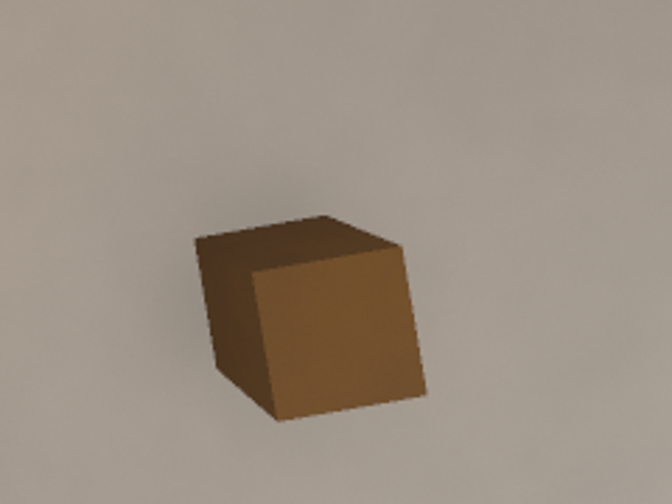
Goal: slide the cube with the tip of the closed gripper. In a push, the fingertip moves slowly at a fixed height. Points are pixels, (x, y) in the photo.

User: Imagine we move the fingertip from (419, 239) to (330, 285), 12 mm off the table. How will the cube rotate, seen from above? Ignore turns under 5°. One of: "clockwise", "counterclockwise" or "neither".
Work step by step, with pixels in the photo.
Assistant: In the photo, it goes mostly left.
The center of mass is at (303, 311). Projected to the push's height, it's at (291, 304).
The push's line passes through the center of mass.
Pushing left, through the center of mass, slides it with almost no turn.
Answer: neither
